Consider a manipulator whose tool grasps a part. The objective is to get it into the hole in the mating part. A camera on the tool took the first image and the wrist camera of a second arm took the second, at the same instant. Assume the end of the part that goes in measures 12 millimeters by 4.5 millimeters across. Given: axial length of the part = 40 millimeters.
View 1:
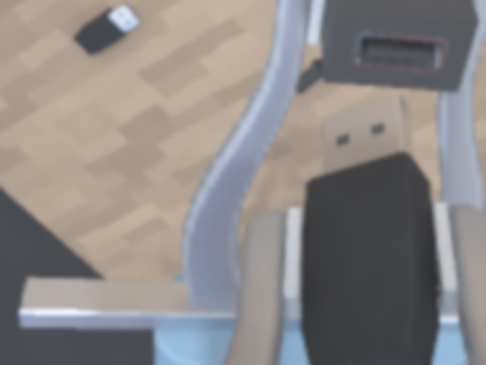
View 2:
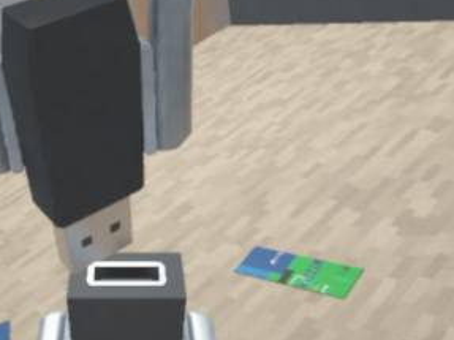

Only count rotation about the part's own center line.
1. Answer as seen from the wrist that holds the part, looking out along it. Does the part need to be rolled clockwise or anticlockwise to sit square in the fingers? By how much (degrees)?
Clockwise, 24.5°
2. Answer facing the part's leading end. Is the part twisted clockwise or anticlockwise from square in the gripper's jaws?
Clockwise
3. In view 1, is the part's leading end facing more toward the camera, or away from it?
Away
